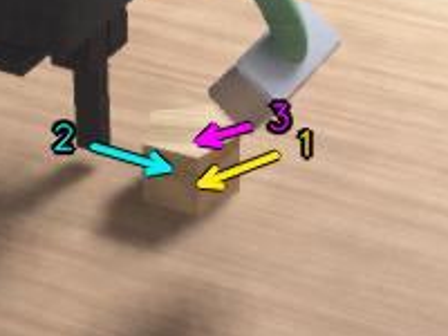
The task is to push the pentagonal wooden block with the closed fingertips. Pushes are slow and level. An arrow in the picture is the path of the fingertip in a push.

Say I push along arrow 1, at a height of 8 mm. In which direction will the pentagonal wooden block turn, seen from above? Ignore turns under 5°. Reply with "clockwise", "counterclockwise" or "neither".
clockwise
